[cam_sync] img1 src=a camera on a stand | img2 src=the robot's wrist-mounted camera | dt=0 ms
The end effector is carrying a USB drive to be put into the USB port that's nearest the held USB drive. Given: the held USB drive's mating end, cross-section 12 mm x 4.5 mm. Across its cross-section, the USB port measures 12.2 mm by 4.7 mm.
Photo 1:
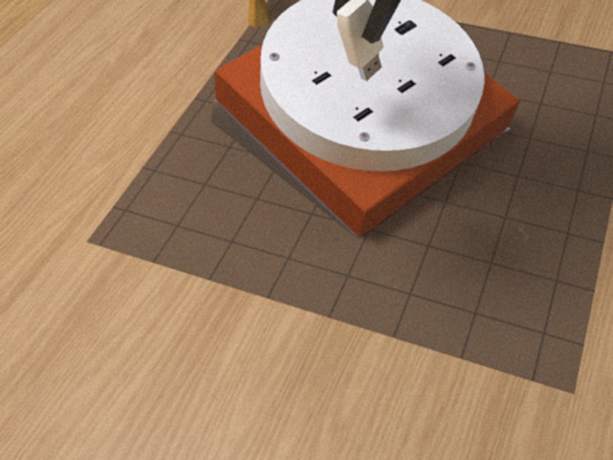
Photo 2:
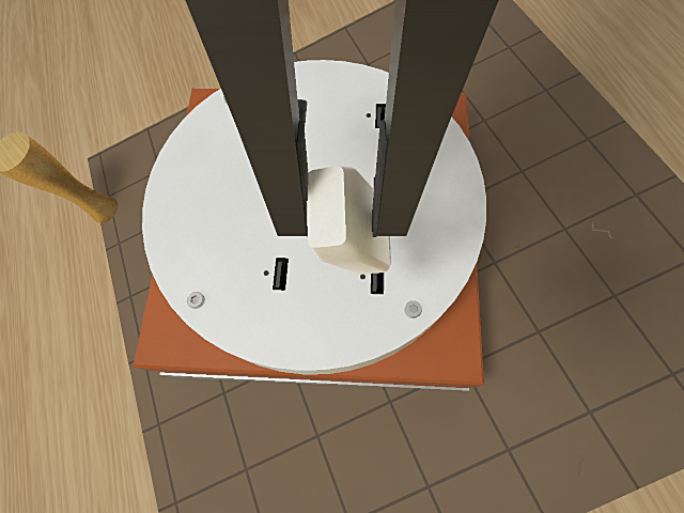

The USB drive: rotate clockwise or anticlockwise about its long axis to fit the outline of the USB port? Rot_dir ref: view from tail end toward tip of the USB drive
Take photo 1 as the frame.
clockwise
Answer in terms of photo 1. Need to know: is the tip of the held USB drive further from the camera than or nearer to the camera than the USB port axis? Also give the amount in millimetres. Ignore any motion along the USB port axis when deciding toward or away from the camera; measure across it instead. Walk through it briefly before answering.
Photo 1: tip at (371, 73), USB port at (363, 114)
Photo 2: tip at (382, 244), USB port at (377, 277)
Let g be the gap along the axis, d the offset away from photo 1's camera, and s the offset to the right in photo 1
s ≈ 0.0 mm
In photo 1 it looks 21.5 mm out along the axis: 0.67 g + 0.74 d = 21.5
In photo 2 it looks 0.0 mm across the axis (right is positive): -0.7 d + 0.71 s = 0.0
Solving: g = 32.1 mm, d = 0.0 mm
So: 0.0 mm
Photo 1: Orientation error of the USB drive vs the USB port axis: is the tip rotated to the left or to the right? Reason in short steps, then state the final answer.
Tip at (371, 73)
30 mm back along its center line: (358, 27)
If it were straight, that would be at (380, 29)
The difference has a component of 22.0 px to the left
At about 2.05 px/mm, that's 22.0 / 2.05 = 10.7 mm
Its tail end leans asin(10.7 / 30) = 21° that way, so its tip points to the right
So: right
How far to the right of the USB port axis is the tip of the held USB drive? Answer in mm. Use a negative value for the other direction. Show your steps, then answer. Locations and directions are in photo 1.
Tip at (371, 73), USB port at (363, 114)
Gap along the axis ≈ 31.9 mm
Pushed straight in, it lands at (363, 114)
Its miss has a component of 0.0 px to the left
Scale that way ≈ 1.81 px/mm
Offset = 0.0 / 1.81 = 0.0 mm
So: 0.0
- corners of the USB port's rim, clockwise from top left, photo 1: (352, 117), (368, 106), (374, 111), (358, 122)
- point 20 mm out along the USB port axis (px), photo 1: (368, 89)
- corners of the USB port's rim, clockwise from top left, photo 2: (371, 261), (384, 261), (383, 294), (370, 294)
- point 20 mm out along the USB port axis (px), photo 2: (380, 258)
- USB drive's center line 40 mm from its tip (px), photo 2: (331, 210)
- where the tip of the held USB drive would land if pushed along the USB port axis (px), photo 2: (377, 277)
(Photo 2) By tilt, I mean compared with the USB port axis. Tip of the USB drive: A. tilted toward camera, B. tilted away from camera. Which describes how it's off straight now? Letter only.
B
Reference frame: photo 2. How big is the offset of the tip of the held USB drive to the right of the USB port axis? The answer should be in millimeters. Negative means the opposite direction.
0.0
